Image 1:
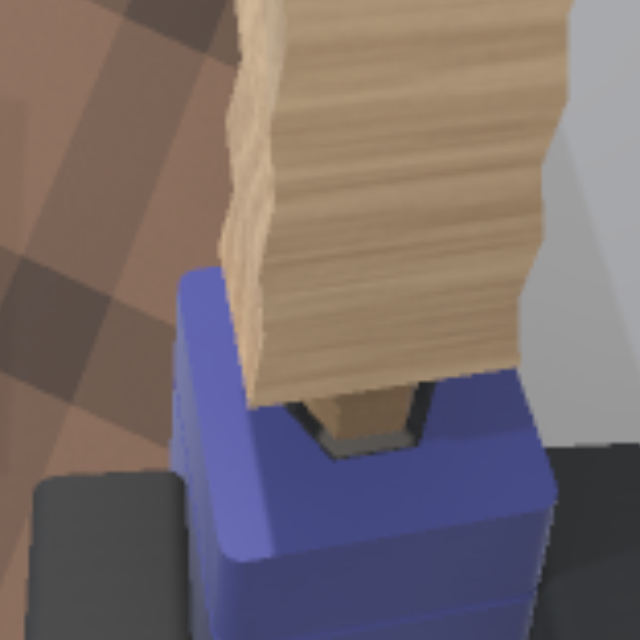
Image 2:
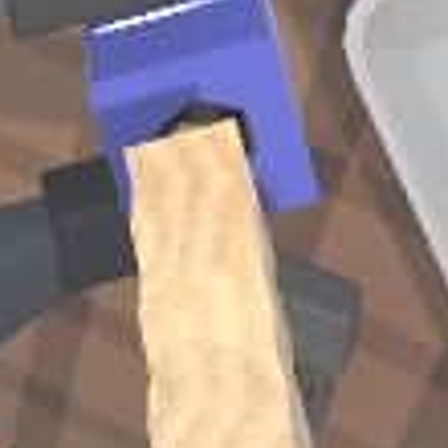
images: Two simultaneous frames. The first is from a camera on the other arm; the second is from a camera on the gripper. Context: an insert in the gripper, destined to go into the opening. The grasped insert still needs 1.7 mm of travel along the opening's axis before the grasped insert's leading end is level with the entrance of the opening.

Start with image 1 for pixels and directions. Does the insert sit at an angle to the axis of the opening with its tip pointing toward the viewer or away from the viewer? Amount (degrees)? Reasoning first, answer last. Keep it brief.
Tip at (355,382)
20 mm back along its center line: (385,129)
If it were straight, that would be at (385,129)
The difference has a component of 0.0 px away from the viewer
At about 15.3 px/mm, that's 0.0 / 15.3 = 0.0 mm
Its back end leans asin(0.0 / 20) = 0° that way
=> 0°
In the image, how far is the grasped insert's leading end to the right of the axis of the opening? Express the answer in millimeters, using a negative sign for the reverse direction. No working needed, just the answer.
-0.1
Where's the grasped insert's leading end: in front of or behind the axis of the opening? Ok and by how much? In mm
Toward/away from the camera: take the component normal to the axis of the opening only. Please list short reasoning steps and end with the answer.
Image 1: tip at (355,382), opening at (357,382)
Image 2: tip at (193,154), opening at (204,144)
Let g be the gap along the axis, d the offset away from image 1's camera, and s the offset to the right in image 1
s ≈ -0.1 mm
In image 1 it looks 0.0 mm out along the axis: 0.58 g + 0.82 d = 0.0
In image 2 it looks -1.2 mm across the axis (right is positive): 0.97 d - 0.23 s = -1.2
Solving: g = 1.8 mm, d = -1.3 mm
=> 1.3 mm in front
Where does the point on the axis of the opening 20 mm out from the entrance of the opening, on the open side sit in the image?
(386,134)
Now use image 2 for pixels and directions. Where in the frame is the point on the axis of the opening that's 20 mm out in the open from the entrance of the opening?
(230,301)
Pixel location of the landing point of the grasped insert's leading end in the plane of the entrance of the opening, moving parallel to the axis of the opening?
(191,143)
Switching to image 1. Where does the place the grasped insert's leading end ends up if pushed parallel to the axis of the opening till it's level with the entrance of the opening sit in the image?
(353,401)
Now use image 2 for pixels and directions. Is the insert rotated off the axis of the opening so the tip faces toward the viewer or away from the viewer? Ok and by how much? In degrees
0°
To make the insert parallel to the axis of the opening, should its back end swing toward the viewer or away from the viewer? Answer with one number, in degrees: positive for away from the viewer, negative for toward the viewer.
0
